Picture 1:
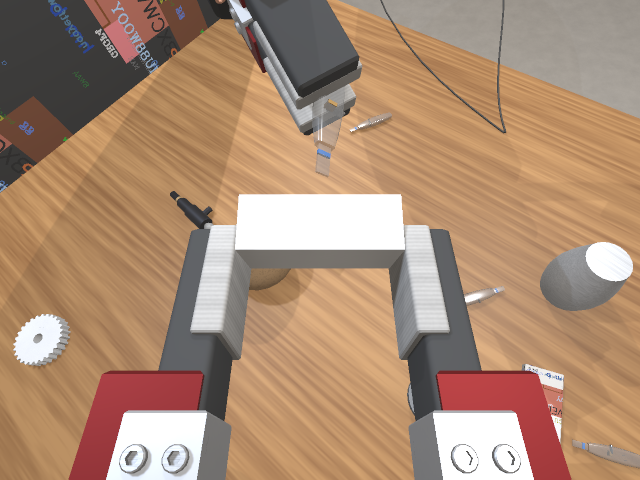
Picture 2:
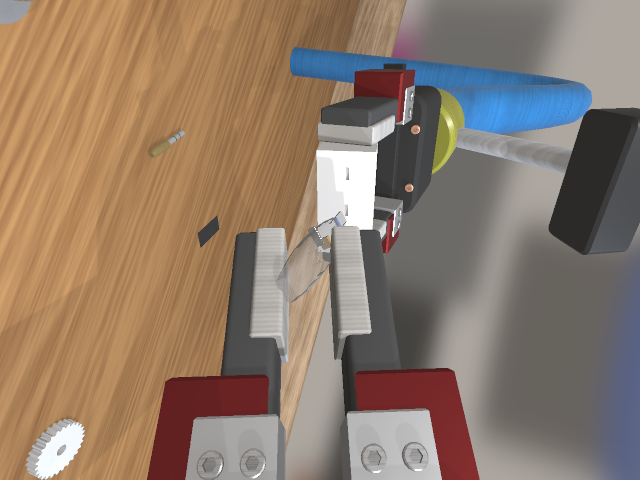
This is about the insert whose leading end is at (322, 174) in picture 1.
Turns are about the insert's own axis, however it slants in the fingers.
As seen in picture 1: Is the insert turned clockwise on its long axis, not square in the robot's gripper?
yes

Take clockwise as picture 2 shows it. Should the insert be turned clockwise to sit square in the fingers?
yes
